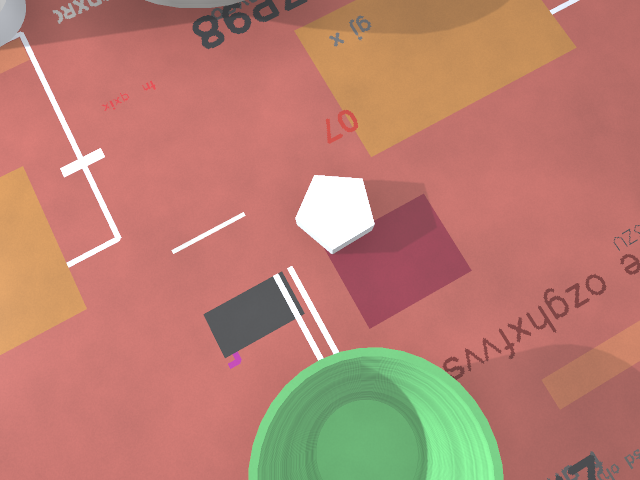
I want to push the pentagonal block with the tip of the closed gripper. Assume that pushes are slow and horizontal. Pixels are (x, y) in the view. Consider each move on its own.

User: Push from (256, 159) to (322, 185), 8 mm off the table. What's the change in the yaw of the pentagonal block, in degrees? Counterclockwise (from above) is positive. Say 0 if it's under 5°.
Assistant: -21

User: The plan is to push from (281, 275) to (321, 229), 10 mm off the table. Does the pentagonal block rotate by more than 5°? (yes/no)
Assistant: no

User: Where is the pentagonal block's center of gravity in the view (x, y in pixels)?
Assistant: (335, 212)

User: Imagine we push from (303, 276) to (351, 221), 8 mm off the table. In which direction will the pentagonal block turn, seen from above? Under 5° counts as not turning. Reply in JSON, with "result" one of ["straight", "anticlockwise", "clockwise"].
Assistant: {"result": "anticlockwise"}

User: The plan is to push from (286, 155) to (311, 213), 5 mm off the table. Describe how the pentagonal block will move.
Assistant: It slides, and turns counterclockwise by about 25° (seen from above).

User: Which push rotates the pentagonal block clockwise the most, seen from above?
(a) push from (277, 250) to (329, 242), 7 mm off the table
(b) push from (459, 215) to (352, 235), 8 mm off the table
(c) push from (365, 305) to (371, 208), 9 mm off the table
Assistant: (b)

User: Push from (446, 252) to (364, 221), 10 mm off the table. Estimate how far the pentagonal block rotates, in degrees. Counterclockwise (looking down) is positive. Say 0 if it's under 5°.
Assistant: 0

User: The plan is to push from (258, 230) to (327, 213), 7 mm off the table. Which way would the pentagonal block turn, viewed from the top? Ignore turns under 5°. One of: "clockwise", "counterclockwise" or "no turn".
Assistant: no turn
